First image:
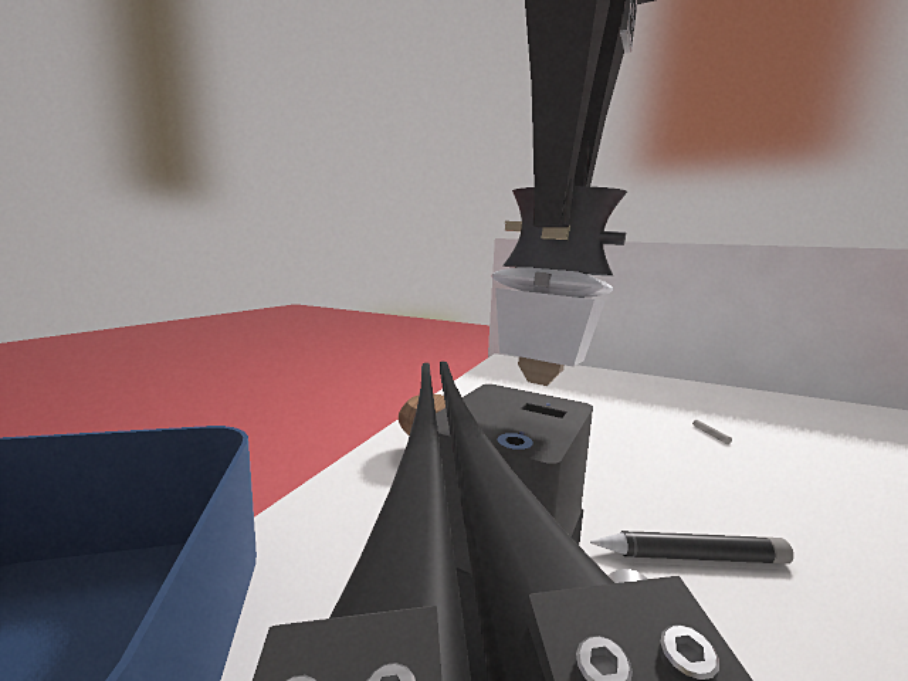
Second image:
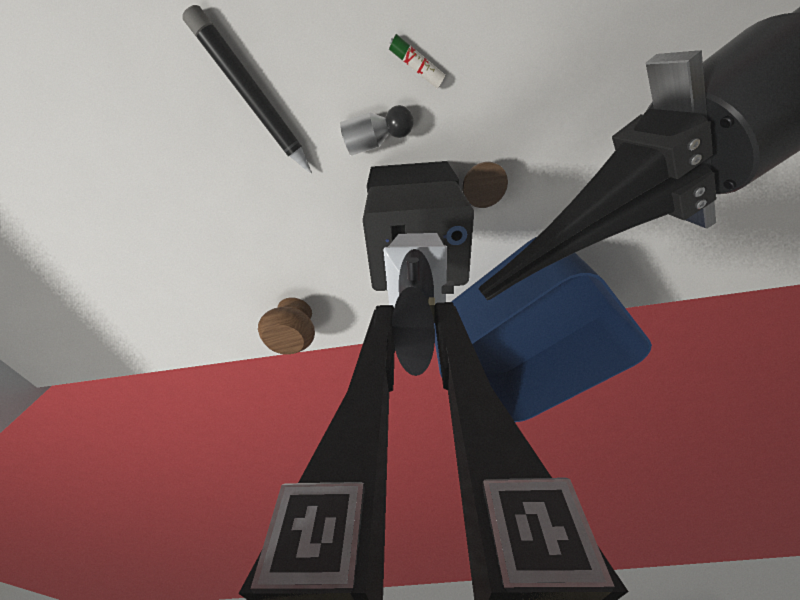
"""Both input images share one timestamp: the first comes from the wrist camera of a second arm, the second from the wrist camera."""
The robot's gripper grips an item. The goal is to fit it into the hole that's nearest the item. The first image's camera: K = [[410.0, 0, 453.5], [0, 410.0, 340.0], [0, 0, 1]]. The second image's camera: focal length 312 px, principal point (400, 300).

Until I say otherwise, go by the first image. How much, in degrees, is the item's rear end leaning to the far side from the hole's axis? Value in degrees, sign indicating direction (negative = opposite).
+5
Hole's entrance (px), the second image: (399, 239)
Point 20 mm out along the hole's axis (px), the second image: (399, 254)
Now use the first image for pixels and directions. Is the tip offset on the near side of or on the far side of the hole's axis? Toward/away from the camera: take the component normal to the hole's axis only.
Near side
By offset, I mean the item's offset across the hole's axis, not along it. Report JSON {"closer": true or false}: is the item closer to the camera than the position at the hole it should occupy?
{"closer": true}
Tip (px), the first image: (538, 383)
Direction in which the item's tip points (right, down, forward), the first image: [-0.11, 0.98, 0.14]
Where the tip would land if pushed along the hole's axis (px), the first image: (535, 418)
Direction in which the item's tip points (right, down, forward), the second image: [0.08, -0.56, 0.82]
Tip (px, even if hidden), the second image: (419, 249)
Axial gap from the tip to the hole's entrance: 15.3 mm
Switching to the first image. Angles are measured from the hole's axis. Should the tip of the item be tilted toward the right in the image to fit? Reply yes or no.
yes
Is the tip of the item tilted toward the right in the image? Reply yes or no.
no
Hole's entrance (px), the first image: (543, 410)
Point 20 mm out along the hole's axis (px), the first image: (547, 366)
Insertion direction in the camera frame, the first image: [-0.04, 0.98, 0.21]
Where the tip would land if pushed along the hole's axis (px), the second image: (417, 238)
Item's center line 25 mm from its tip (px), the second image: (417, 270)
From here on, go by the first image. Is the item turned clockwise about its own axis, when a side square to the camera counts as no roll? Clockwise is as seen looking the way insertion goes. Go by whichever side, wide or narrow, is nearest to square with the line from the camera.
Yes
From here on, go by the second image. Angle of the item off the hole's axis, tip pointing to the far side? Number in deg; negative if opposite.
+2
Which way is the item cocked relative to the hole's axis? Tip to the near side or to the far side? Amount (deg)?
2 degrees to the far side
